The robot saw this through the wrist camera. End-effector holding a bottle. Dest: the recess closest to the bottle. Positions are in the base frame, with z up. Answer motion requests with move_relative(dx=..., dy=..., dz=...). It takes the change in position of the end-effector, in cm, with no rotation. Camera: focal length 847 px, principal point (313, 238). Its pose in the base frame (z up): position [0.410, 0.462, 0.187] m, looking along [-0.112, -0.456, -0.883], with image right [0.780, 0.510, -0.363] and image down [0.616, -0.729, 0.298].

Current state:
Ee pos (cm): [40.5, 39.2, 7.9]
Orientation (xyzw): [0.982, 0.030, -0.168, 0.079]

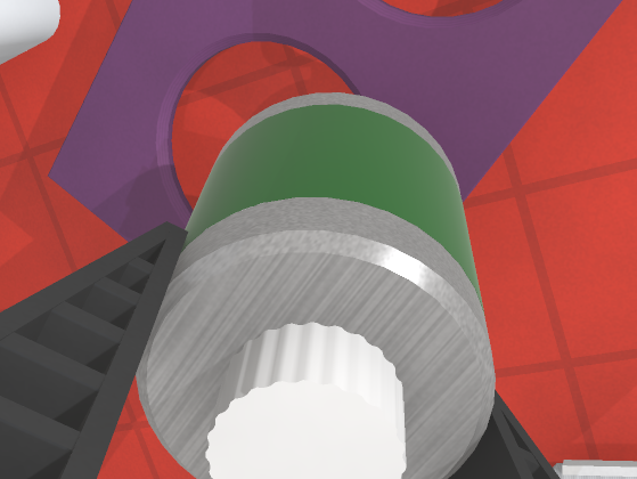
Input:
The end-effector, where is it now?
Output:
[40.5, 39.2, 7.9]

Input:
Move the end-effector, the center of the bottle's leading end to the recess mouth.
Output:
move_relative(dx=-2.1, dy=-0.9, dz=-1.8)
